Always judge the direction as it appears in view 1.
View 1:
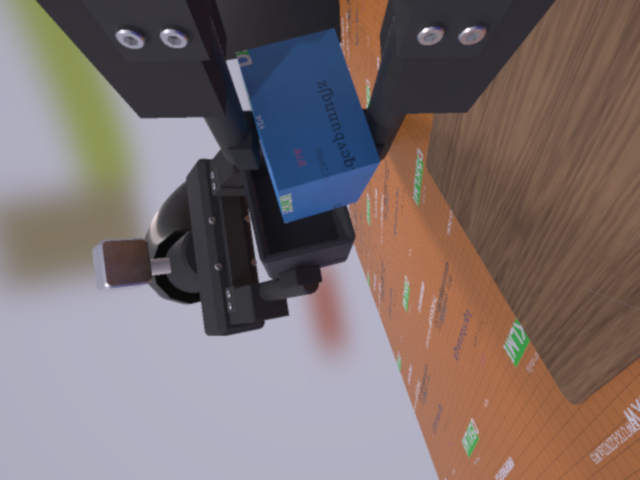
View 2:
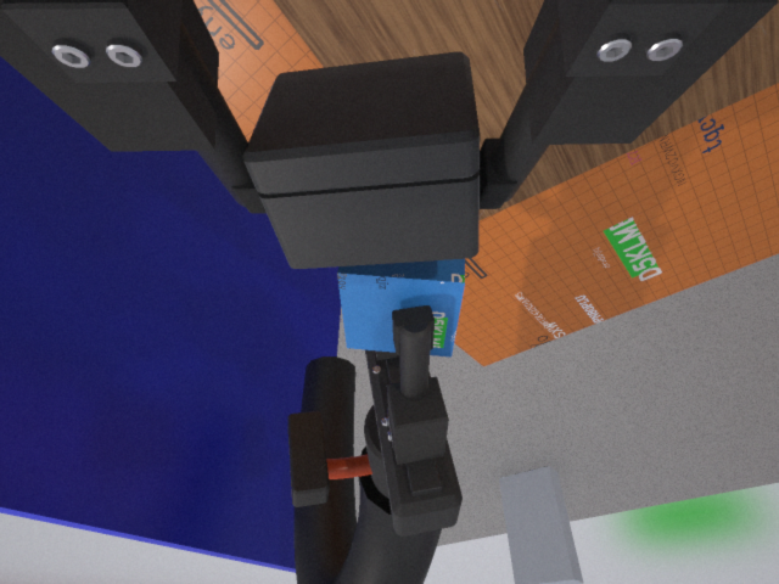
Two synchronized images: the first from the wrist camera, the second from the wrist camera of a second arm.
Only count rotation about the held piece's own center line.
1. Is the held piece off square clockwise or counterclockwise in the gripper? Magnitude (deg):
Counterclockwise, 16 deg
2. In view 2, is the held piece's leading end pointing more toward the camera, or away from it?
Toward
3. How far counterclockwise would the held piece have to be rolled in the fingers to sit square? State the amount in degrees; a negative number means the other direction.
-16
